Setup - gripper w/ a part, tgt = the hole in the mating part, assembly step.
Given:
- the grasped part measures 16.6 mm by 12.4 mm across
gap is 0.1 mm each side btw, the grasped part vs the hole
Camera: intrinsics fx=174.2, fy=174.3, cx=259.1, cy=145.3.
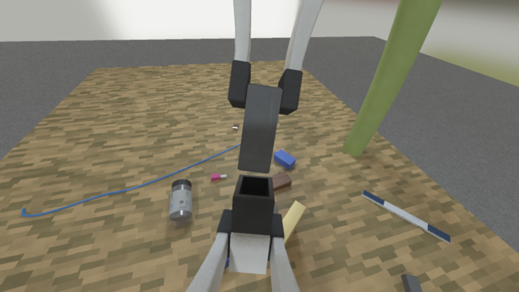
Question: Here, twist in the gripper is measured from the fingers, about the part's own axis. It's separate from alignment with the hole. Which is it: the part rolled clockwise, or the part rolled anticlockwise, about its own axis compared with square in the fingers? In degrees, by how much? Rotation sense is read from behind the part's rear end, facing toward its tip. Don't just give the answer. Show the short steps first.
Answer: Across its tip, its midline runs from (240, 164) to (265, 167)
Square in the fingers, that would run from (240, 164) to (265, 167)
So it's rolled about 0°
So: 0 deg

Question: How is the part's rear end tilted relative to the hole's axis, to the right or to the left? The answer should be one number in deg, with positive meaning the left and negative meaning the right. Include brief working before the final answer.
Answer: Tip at (253, 166)
30 mm back along its center line: (263, 95)
If it were straight, that would be at (259, 94)
The difference has a component of 4.3 px to the right
At about 2.53 px/mm, that's 4.3 / 2.53 = 1.7 mm
Its rear end leans asin(1.7 / 30) = 3° that way, so its tip points to the left
So: -3

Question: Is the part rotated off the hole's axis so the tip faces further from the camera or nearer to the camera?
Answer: nearer

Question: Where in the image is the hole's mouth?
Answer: (255, 185)

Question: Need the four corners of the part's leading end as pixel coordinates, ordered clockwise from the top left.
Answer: (241, 160), (264, 163), (266, 173), (239, 170)

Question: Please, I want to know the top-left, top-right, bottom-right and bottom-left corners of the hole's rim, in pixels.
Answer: (243, 176), (268, 178), (269, 196), (238, 194)

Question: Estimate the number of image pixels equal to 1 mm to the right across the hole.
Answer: 2.2

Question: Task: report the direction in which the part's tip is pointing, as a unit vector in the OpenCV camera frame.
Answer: [-0.14, 0.97, 0.17]

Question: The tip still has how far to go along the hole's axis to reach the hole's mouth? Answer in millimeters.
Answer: 9.9 mm

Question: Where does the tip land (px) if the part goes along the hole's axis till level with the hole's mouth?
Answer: (251, 186)
